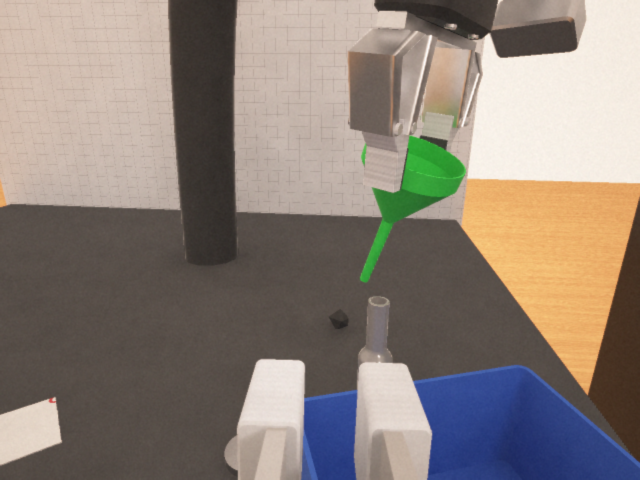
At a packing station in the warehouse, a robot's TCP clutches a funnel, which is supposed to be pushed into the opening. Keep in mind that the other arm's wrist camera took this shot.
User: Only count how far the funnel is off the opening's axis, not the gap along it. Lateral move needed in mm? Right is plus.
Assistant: 10 mm
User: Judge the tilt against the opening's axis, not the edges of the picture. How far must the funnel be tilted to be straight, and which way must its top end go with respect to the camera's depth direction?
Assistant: 13 degrees, top end away from the camera
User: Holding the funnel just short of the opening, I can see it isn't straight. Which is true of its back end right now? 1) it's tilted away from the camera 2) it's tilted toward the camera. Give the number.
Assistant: 2
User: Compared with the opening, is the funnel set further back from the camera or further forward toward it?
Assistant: Further back
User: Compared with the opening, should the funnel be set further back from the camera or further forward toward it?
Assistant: Further forward
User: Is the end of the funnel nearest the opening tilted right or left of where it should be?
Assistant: left
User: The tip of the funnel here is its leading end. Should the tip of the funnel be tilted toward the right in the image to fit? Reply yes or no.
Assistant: yes
